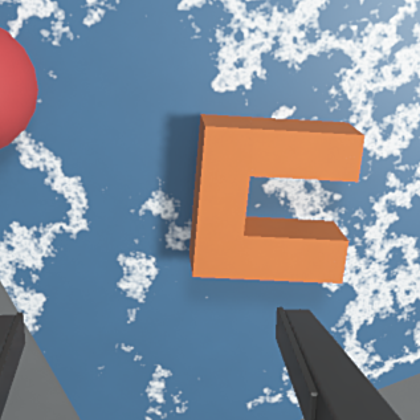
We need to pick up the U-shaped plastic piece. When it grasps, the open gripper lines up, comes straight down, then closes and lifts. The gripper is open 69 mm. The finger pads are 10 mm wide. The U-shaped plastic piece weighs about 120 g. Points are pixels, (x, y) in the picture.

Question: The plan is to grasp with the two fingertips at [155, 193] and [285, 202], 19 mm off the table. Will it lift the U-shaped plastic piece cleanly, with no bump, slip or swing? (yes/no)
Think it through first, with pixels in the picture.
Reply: Way in: clear.
The fingers overlap it by 7 mm from their tips.
Width at the pads: 24 mm
Once gripped, the pads press on it head-on.
Weight: about 120 g
Center of mass: [262, 198], 24 mm horizontally from the middle of where it's gripped
The pads can hold that.
Answer: yes
